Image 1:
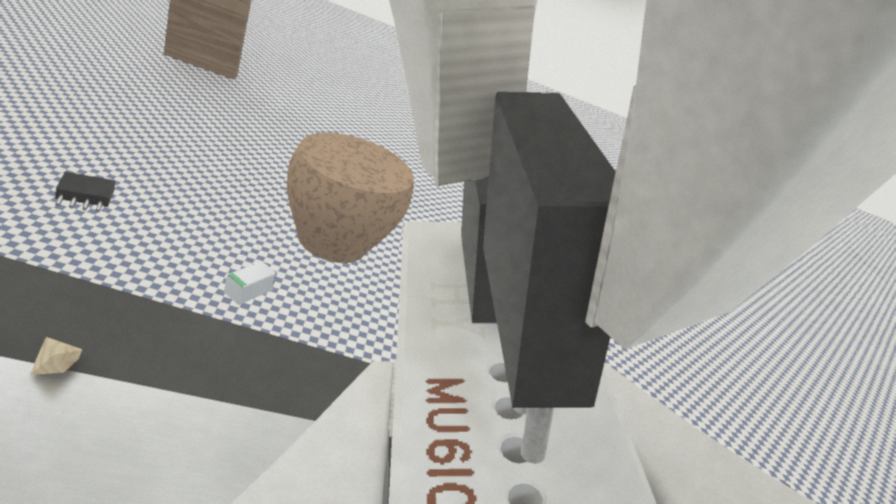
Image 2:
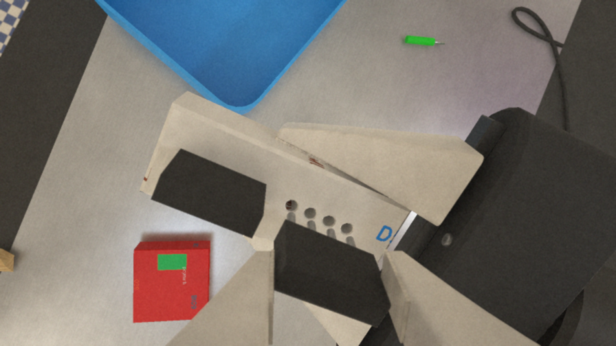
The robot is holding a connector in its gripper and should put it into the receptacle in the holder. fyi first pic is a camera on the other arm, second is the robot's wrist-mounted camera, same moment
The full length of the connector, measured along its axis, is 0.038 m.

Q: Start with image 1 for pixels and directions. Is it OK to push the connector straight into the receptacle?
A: Yes. It's lined up and straight, so guide it straight in.
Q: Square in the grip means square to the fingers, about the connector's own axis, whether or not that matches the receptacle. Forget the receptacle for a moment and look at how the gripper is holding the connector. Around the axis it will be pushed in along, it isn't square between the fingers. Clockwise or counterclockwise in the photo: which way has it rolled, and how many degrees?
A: clockwise, 24 degrees
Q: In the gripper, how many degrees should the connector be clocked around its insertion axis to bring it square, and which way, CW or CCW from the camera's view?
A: 24° CCW
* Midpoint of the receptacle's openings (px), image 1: (513, 425)
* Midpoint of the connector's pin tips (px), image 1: (519, 384)
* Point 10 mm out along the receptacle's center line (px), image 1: (519, 377)
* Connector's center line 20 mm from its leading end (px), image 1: (534, 270)
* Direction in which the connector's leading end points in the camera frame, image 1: [-0.02, 0.85, 0.52]
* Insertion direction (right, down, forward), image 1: [-0.03, 0.86, 0.52]
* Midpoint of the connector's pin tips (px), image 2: (320, 228)
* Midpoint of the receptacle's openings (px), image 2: (319, 217)
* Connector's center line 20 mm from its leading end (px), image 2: (326, 259)
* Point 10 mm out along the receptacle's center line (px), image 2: (321, 230)
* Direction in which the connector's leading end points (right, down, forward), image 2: [-0.05, -0.36, 0.93]
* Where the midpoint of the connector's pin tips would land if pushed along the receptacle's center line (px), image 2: (318, 217)
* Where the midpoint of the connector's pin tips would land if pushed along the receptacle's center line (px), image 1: (513, 424)
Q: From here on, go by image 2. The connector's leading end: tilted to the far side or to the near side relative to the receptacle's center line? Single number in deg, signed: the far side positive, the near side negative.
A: 0
